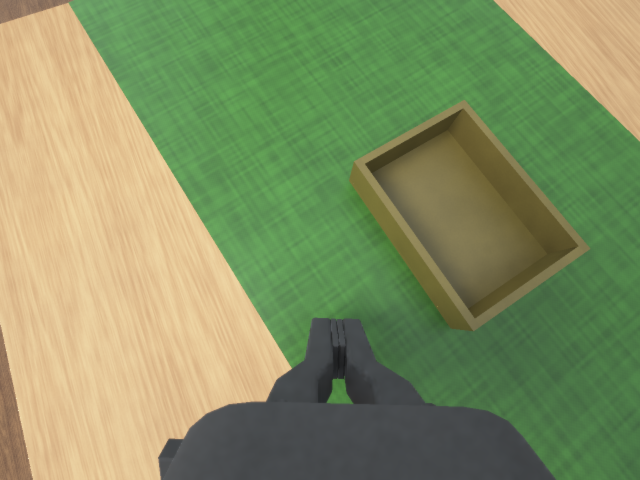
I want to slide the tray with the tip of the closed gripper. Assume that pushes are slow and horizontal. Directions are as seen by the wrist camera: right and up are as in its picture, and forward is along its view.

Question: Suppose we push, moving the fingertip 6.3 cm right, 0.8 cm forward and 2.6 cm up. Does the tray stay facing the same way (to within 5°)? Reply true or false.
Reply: false

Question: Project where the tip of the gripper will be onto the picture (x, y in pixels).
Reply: [464, 275]

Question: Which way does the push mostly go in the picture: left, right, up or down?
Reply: right
